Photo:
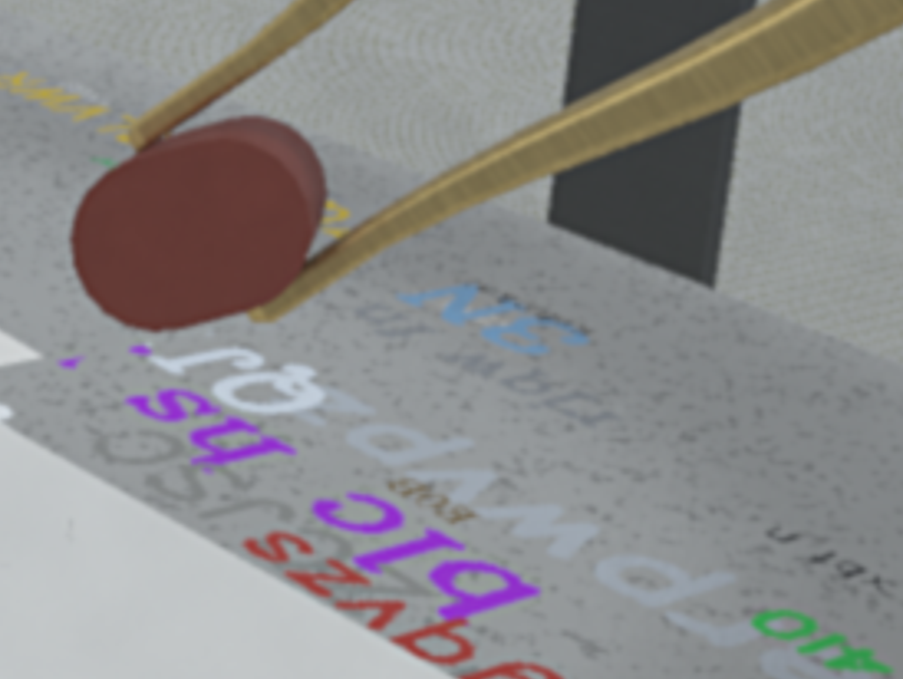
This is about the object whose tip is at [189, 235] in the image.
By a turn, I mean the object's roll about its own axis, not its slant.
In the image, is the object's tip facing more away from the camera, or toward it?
toward
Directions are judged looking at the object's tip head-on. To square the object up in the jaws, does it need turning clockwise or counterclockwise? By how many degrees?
counterclockwise, 18°
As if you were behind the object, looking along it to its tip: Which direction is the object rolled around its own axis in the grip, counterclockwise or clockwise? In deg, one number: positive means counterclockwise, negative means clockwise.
18
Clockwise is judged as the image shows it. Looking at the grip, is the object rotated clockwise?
yes
